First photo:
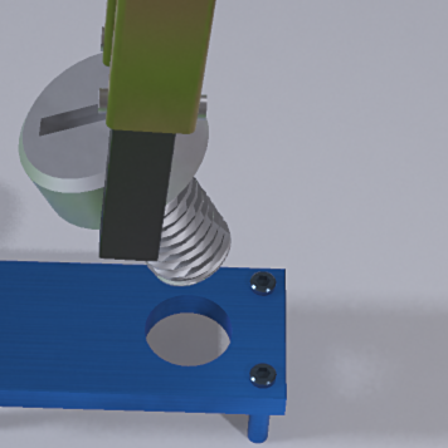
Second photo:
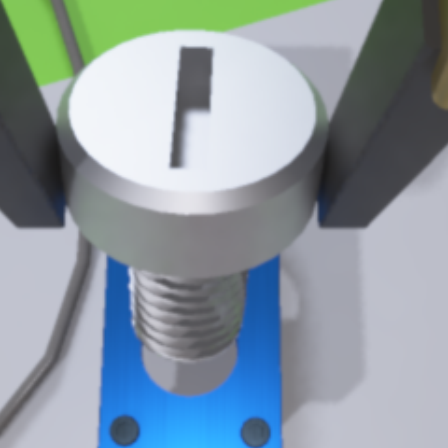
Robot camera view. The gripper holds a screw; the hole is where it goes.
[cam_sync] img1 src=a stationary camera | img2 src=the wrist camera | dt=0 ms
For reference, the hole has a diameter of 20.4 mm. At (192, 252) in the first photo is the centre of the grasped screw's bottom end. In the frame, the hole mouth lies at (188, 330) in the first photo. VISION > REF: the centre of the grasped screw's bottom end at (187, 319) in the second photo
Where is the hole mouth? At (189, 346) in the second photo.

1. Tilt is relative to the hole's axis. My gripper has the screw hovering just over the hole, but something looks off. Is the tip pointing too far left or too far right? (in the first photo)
Too far right.
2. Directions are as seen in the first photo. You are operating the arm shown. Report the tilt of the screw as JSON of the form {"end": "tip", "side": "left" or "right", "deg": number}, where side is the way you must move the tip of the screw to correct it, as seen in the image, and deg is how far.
{"end": "tip", "side": "left", "deg": 24.9}
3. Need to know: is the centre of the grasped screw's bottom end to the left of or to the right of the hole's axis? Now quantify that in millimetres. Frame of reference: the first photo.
0 mm
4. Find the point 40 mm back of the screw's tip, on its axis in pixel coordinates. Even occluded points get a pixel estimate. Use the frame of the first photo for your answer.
(116, 142)
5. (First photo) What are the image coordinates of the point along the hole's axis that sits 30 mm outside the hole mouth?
(191, 252)
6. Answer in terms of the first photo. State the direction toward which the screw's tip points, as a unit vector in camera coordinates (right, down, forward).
[0.42, 0.56, 0.72]
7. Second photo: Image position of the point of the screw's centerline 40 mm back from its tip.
(191, 155)
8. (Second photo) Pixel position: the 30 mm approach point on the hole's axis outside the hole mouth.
(187, 317)
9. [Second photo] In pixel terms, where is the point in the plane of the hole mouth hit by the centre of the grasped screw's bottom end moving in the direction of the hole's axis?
(189, 347)
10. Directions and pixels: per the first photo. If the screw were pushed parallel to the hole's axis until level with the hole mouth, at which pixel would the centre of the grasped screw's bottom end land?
(189, 330)
